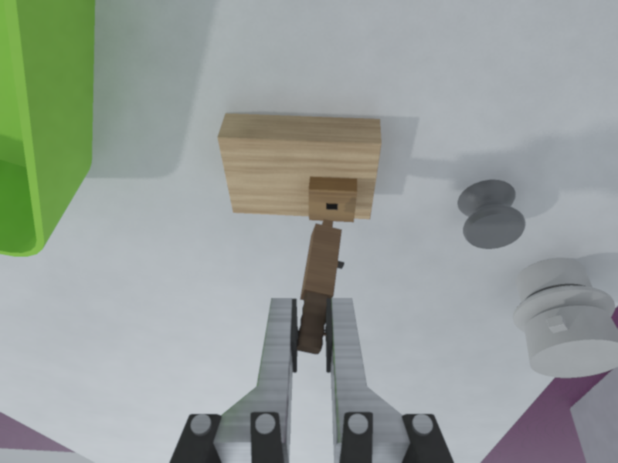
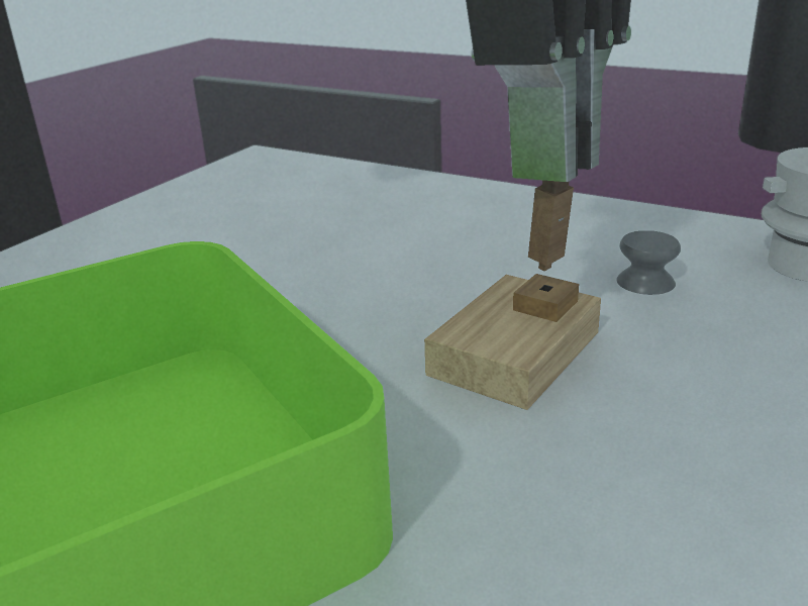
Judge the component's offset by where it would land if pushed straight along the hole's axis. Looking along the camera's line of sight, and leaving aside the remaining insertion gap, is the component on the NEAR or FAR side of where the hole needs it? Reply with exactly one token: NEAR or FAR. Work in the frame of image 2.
NEAR
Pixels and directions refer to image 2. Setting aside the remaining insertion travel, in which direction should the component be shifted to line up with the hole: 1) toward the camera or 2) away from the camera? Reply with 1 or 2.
2
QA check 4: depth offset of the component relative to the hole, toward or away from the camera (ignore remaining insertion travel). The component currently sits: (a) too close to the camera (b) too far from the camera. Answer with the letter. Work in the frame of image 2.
a
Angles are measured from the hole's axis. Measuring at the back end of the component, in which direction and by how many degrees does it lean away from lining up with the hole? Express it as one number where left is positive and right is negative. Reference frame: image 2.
-3.4°
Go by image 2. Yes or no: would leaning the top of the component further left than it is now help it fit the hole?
yes
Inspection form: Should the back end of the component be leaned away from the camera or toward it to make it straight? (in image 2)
The back end should be leaned 6.3° away from the camera.
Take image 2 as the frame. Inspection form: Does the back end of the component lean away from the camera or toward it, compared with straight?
The back end leans 6.3° toward the camera.
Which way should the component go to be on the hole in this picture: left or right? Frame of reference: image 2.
right
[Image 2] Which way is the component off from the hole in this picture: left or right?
left
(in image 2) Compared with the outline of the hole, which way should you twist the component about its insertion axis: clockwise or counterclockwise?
Twist it counterclockwise.
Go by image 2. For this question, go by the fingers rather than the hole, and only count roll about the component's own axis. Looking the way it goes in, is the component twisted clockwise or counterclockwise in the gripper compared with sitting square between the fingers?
It's twisted clockwise in the gripper.
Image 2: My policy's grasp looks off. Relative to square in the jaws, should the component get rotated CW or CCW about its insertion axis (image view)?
CCW
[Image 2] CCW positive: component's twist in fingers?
-12.0°
